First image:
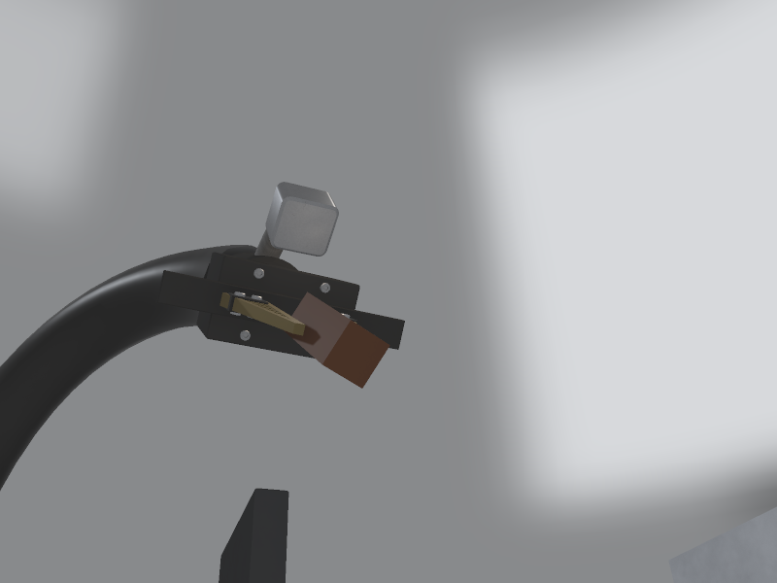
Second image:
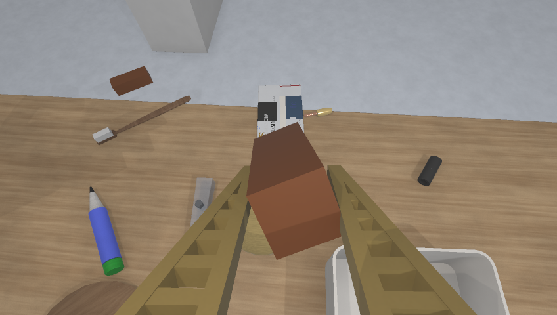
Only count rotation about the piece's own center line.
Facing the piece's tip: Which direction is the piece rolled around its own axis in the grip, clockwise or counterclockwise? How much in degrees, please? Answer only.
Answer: clockwise, 20°
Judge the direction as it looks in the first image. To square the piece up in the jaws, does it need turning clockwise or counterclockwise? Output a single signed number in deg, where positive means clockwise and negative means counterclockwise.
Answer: -20
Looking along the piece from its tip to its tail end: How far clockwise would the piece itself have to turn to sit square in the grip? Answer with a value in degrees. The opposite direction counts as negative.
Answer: -20
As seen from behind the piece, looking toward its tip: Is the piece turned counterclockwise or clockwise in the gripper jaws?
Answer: counterclockwise
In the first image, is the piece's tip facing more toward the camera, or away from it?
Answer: toward
